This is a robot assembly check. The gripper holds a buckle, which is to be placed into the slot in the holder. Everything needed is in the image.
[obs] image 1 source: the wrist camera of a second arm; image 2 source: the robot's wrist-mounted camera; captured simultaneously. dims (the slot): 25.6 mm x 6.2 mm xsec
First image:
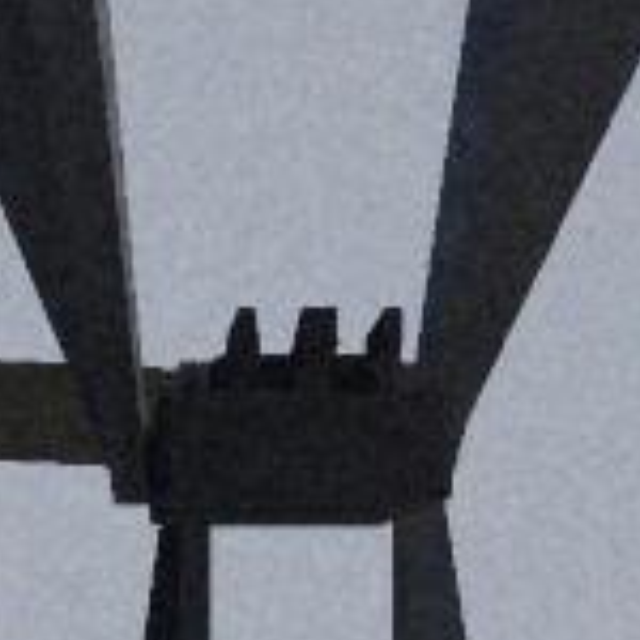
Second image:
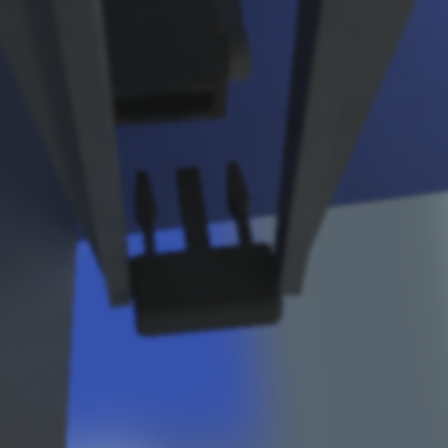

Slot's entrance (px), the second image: (149,106)
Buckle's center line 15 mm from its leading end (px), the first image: (310,359)
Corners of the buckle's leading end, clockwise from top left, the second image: (135,170), (238,160), (237,177), (137,187)
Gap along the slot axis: 1.3 mm
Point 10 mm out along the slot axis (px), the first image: (260,489)
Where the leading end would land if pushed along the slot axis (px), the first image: (321,322)
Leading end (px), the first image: (319,324)
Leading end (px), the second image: (187,174)
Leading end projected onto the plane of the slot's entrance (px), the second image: (186,169)
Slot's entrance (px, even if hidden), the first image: (267,482)
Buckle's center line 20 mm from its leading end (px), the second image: (197,243)
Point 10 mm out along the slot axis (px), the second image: (152,145)

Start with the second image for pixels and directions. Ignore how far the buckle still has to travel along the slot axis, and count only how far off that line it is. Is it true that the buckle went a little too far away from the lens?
Yes

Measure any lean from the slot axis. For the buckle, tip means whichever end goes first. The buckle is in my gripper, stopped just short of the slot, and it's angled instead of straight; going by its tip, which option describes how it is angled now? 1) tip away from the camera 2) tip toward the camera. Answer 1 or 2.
1

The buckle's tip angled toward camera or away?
away

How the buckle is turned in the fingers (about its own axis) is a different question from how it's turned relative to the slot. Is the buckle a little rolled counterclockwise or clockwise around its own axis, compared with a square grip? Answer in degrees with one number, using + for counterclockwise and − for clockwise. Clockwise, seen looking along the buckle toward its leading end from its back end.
0

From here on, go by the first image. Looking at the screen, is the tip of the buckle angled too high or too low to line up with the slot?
Too high

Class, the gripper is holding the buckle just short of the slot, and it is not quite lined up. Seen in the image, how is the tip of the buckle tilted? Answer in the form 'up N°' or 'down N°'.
up 8°
